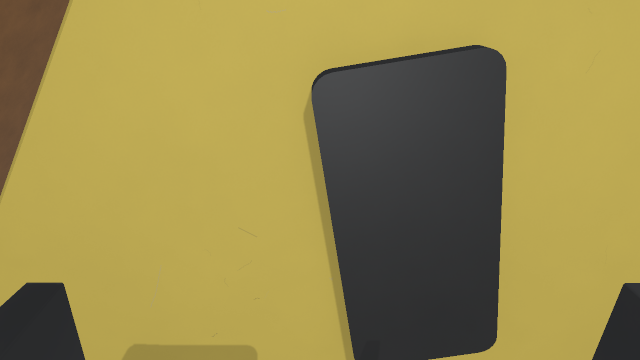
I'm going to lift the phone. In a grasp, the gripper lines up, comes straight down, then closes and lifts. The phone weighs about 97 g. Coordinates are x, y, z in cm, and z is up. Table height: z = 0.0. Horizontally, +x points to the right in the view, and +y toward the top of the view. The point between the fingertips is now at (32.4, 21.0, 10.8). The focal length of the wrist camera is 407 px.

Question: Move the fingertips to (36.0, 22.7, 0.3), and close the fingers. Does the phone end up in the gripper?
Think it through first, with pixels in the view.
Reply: Open fingertips: (282, 111) and (535, 116)
Their height above the table: 0.3 cm
Way in: clear.
The fingers overlap it by 0.7 cm from their tips.
Width at the pads: 8.1 cm
Once gripped, the pads press on it about 5° from head-on.
Weight: about 97 g
Center of mass: (415, 230), 5.7 cm horizontally from the middle of where it's gripped
The pads can hold that.
Answer: Yes

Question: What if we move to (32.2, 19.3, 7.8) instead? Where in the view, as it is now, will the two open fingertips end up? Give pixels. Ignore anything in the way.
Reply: (139, 299) and (515, 299)

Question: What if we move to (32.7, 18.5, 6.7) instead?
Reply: (173, 294) and (509, 294)
